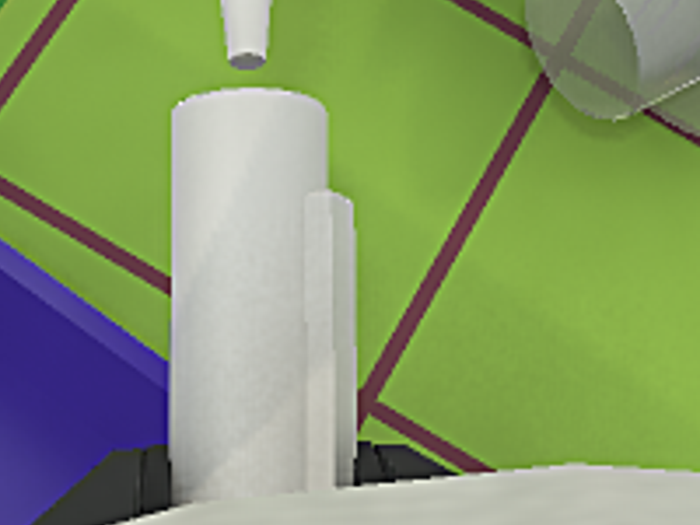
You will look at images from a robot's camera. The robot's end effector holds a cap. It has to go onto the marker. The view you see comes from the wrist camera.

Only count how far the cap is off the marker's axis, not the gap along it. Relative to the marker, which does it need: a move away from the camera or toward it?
toward
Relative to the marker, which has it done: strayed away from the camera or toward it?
away
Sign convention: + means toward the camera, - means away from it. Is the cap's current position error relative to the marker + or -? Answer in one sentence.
The error is -.
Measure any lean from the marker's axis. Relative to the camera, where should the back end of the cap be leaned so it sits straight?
Toward the camera
